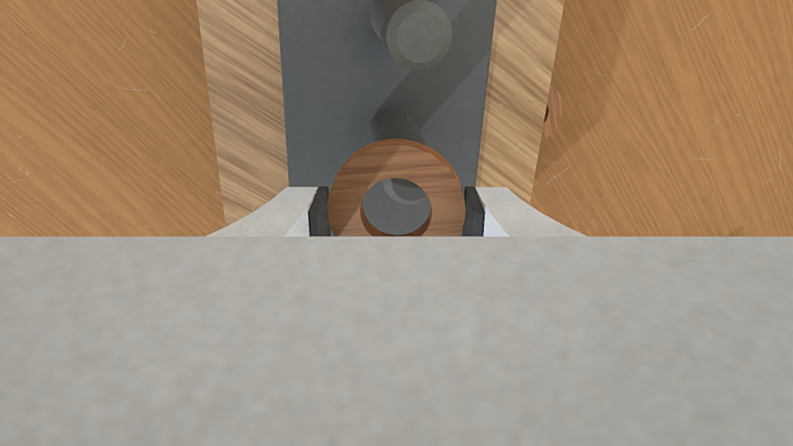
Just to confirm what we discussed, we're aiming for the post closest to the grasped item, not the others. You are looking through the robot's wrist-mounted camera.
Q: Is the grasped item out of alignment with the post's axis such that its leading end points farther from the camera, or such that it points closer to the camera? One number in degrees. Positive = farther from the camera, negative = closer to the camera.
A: 8
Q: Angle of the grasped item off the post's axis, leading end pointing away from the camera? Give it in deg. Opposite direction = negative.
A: 8
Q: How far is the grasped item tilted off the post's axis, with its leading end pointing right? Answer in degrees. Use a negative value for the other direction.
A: 8
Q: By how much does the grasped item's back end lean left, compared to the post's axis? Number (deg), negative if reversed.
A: 8
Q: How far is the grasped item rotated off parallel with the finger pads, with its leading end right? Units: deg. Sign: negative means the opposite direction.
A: 2
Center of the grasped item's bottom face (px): [397, 203]
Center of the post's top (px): [413, 181]
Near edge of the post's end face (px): [406, 162]
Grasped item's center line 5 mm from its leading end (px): [396, 211]
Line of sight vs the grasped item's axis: 21°
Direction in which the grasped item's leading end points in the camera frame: [0.04, -0.39, 0.92]
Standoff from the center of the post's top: 11 mm
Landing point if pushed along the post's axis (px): [390, 183]
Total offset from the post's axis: 6 mm
